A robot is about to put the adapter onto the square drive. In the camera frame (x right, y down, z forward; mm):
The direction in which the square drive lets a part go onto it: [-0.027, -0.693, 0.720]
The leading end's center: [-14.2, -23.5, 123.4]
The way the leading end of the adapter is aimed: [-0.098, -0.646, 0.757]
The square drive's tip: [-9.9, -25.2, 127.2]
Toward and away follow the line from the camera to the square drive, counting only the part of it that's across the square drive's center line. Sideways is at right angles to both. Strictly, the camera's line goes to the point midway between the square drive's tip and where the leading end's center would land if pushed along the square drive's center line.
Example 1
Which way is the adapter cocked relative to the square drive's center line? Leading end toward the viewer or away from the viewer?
Away

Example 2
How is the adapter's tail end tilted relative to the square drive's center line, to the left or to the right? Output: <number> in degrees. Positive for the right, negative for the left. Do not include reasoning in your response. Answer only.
4

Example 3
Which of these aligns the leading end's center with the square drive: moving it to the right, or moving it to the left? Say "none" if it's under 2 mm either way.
Right

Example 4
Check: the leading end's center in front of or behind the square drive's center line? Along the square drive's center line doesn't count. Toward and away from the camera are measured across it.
In front
